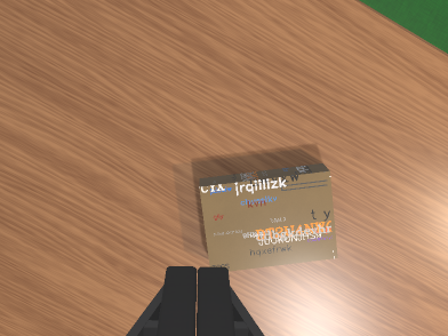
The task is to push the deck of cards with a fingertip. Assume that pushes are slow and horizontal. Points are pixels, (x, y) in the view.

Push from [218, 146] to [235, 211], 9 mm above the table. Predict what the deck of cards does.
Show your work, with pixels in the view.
In the view, it goes mostly down.
The center of mass is at [267, 217].
The push's line passes left of the center of mass.
Pushing down, left of the center of mass, turns it counterclockwise.
Answer: It slides, and turns counterclockwise by about 20° (seen from above).
